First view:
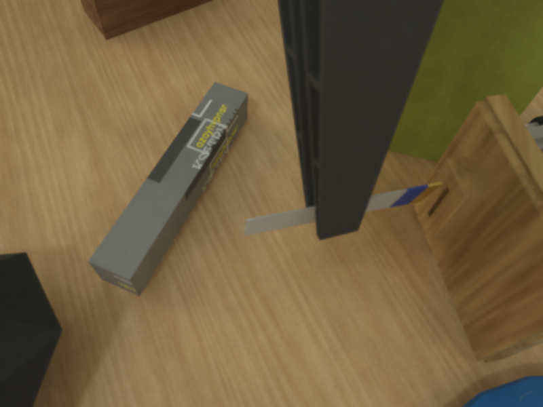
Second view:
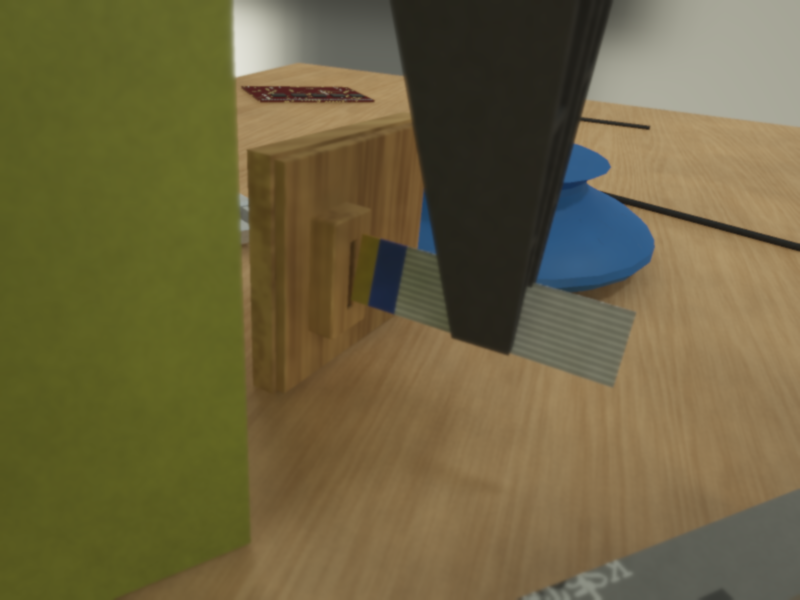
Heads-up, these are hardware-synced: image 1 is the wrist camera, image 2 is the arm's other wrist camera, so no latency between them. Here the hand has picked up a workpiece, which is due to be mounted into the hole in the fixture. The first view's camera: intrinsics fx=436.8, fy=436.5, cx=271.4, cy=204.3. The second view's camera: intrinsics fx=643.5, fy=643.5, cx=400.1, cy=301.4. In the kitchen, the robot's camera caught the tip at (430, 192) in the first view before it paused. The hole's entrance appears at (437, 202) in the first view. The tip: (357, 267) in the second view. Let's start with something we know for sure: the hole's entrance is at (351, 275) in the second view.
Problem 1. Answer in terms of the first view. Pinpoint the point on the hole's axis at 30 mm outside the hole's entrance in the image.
(335, 217)

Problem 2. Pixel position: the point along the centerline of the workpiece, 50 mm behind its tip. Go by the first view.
(256, 225)

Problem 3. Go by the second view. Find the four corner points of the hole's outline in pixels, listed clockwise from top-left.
(351, 243), (355, 240), (352, 305), (347, 308)

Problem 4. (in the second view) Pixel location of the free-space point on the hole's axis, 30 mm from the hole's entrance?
(484, 319)

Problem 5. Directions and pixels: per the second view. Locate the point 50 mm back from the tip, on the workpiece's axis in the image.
(607, 345)

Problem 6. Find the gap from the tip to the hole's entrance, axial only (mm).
2 mm

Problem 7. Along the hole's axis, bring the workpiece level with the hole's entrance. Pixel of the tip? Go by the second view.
(347, 264)

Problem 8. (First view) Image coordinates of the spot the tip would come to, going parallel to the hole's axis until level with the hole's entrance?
(438, 191)

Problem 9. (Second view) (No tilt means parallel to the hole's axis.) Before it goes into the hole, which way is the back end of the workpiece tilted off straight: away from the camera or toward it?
The back end is tilted 3° away from the camera.

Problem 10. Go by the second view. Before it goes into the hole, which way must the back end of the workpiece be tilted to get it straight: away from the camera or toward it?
The back end must be tilted 3° toward the camera.

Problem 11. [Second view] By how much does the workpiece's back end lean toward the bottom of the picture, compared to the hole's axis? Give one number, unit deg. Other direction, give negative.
-1

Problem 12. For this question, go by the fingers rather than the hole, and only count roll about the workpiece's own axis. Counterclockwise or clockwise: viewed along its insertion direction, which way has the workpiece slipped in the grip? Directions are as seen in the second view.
It has slipped clockwise in the grip.

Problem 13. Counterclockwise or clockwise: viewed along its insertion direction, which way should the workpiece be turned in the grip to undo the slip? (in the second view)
It should be turned counterclockwise in the grip.

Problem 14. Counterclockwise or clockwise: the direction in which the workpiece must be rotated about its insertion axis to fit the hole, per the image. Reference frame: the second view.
counterclockwise

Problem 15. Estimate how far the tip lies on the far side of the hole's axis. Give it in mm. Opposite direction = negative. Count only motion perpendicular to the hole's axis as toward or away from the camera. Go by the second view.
-3

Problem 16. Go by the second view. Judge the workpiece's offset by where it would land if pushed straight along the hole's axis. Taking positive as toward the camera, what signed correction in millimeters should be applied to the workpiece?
-3 mm
